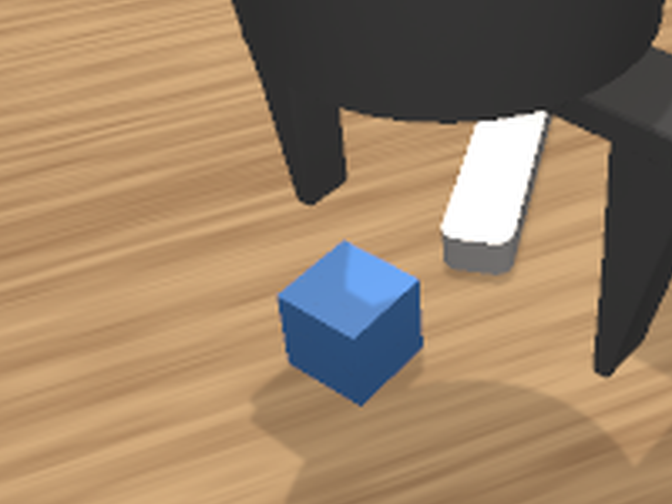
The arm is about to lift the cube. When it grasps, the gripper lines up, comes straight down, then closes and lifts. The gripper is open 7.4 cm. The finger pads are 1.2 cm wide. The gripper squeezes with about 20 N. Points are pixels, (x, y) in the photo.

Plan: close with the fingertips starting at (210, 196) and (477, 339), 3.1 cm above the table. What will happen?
The fingers miss it, and close on air.
